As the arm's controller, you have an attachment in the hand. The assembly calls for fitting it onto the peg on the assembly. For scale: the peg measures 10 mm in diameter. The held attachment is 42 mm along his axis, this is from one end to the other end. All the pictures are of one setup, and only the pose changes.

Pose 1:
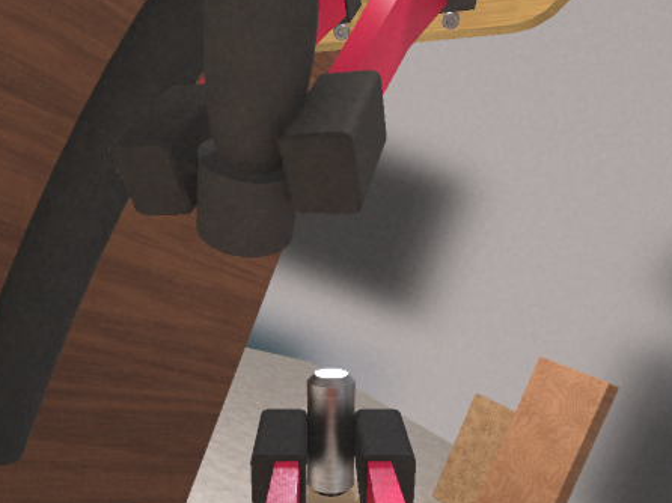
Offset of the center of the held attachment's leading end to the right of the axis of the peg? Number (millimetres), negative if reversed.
-15.0
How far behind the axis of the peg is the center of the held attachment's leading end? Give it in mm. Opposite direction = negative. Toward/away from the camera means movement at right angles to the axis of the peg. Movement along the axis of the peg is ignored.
-22.0
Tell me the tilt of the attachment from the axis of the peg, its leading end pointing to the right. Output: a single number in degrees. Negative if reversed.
-8

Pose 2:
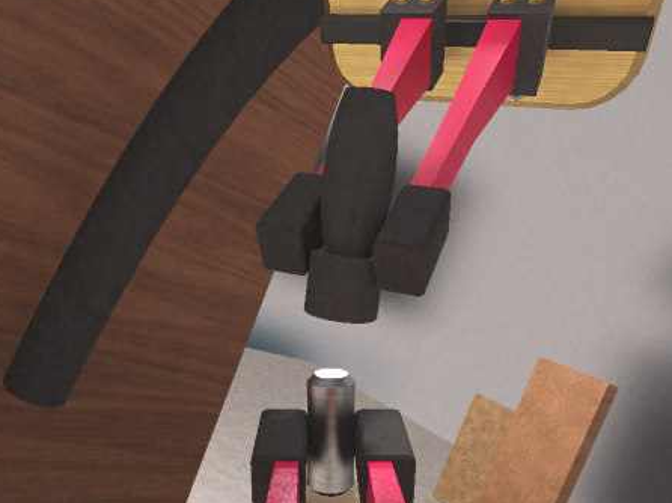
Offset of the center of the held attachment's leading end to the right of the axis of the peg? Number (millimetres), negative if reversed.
1.8
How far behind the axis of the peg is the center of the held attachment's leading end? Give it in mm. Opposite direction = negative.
0.4
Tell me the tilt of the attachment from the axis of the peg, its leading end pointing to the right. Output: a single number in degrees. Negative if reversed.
-7

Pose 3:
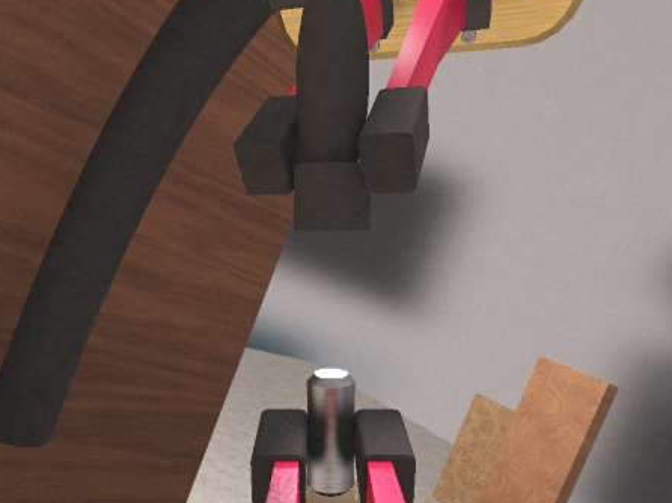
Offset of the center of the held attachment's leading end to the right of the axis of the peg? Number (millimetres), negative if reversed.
0.0
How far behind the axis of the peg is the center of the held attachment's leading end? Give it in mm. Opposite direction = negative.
0.0
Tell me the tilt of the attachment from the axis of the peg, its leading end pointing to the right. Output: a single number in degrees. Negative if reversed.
0

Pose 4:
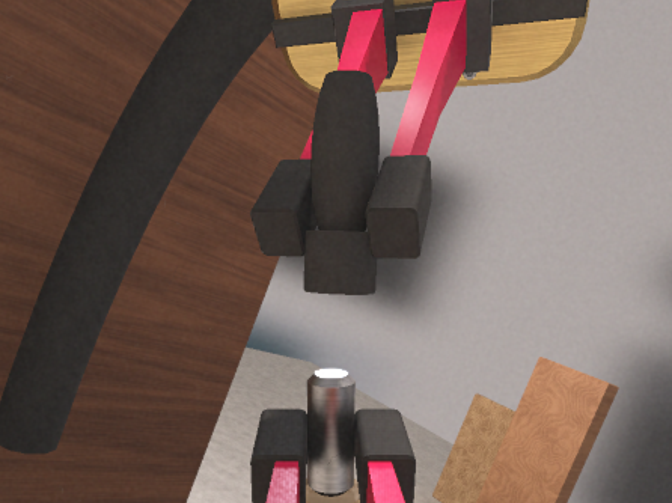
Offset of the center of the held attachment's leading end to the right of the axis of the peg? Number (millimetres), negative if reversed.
1.6
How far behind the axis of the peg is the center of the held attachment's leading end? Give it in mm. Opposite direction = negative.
3.8
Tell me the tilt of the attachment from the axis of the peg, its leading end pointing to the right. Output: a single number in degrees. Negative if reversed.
-2

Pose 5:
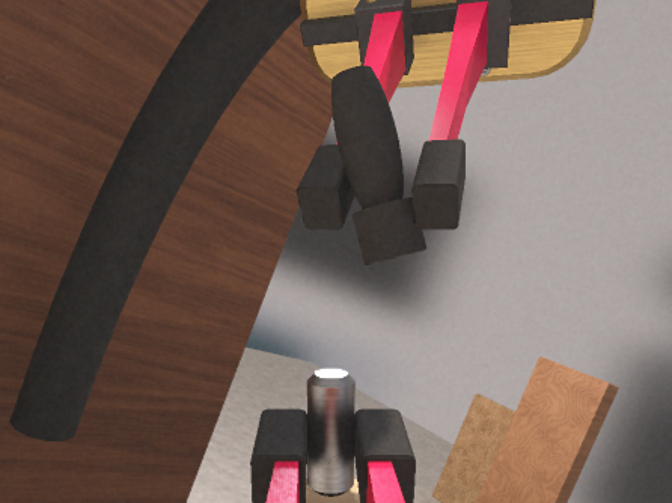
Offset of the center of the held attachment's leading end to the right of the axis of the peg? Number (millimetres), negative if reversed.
13.6
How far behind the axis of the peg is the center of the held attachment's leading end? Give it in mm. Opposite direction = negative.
21.6
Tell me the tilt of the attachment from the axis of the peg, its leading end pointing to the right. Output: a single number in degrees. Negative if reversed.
15

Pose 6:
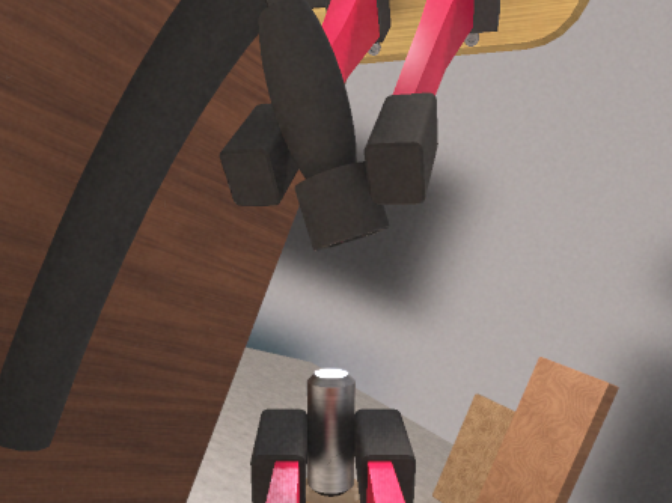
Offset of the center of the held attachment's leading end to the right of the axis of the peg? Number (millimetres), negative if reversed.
3.8
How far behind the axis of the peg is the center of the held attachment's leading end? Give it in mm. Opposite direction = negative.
-5.2
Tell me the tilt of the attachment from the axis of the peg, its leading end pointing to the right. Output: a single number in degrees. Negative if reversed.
17

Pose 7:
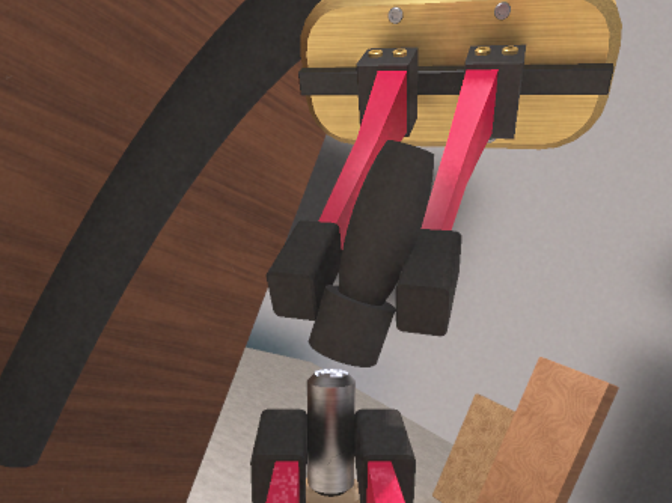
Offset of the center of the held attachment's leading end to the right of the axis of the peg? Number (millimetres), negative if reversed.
2.2
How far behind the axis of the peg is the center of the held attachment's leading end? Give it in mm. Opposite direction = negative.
1.6
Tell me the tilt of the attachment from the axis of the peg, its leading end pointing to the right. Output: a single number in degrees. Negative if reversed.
-17

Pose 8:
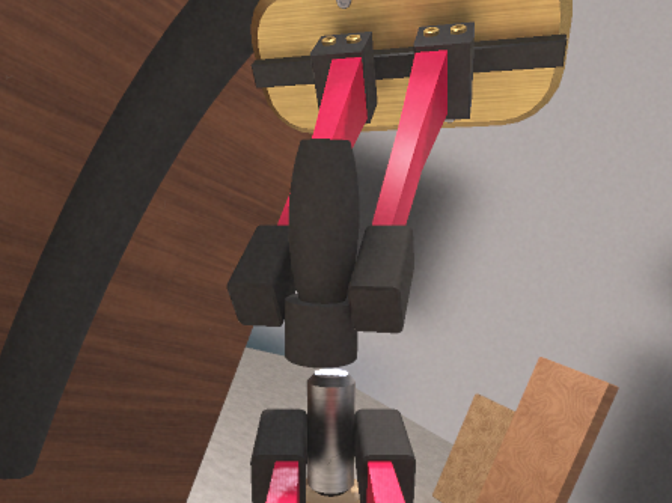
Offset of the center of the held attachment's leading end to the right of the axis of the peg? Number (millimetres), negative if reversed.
-2.1
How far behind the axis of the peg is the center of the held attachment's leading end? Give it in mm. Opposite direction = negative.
0.6
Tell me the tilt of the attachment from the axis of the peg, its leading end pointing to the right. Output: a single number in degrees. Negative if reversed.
-1
